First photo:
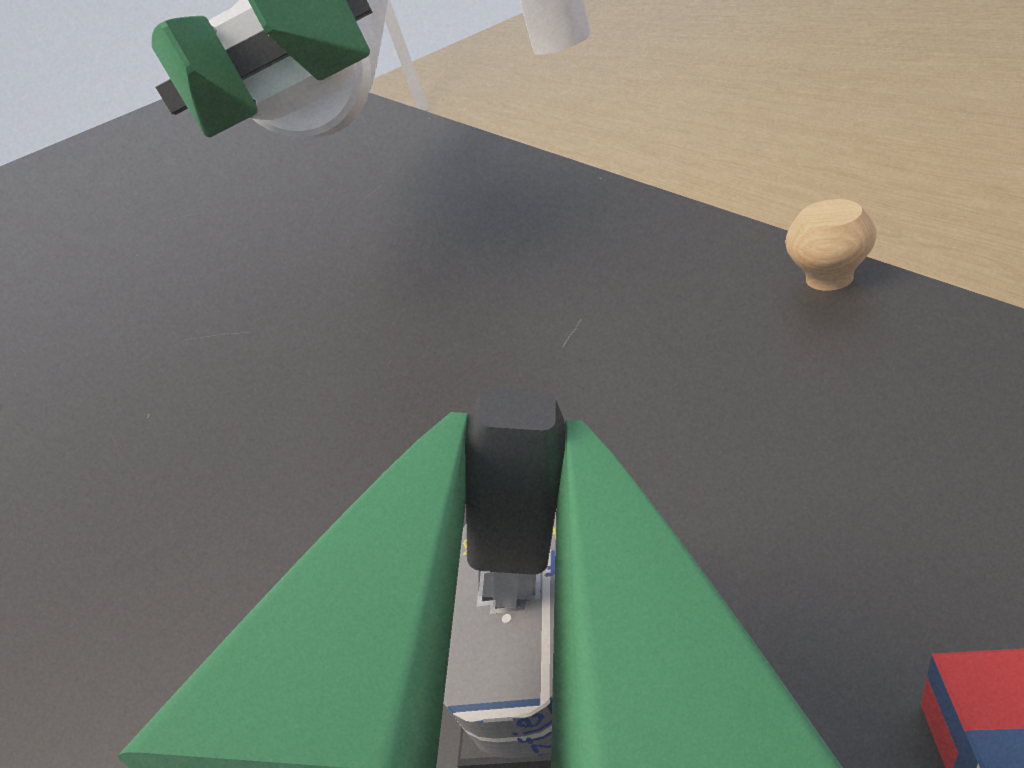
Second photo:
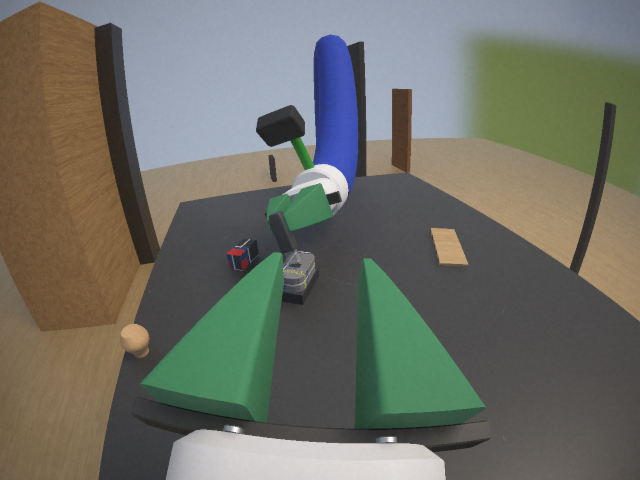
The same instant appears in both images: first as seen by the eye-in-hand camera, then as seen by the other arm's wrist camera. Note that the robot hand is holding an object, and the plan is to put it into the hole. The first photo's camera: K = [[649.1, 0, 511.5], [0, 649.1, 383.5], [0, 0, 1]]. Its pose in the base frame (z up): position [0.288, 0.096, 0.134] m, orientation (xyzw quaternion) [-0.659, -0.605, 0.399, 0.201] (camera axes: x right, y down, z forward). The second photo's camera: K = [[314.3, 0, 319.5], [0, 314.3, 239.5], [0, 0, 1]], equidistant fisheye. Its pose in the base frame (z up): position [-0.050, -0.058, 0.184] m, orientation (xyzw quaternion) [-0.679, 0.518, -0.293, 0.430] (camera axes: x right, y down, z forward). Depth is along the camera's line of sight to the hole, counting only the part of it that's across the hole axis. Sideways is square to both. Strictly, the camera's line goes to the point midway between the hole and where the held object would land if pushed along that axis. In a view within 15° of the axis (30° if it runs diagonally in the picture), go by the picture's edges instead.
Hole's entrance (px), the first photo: (509, 583)
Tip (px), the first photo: (505, 584)
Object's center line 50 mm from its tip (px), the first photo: (515, 432)
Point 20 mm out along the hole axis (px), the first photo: (481, 529)
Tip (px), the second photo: (295, 262)
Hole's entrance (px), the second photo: (294, 265)
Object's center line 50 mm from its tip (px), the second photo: (277, 218)
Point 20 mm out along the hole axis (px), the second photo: (293, 248)
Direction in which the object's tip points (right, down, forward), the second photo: [0.34, 0.90, 0.28]
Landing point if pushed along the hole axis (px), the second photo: (295, 264)
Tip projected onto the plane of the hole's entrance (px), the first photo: (508, 590)
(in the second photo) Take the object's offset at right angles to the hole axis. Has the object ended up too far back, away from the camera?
Yes
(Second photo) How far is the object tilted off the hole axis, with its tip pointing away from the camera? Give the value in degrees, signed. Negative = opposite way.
-12
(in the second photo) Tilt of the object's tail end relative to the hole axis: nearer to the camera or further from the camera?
Further
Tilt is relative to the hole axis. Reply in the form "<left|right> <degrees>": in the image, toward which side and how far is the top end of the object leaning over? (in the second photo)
left 16
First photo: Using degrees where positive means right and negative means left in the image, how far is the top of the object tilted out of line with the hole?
15°
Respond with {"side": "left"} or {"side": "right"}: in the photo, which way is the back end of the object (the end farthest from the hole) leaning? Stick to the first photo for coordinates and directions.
{"side": "right"}
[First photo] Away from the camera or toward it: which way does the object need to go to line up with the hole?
away
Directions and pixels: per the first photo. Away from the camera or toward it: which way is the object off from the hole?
toward
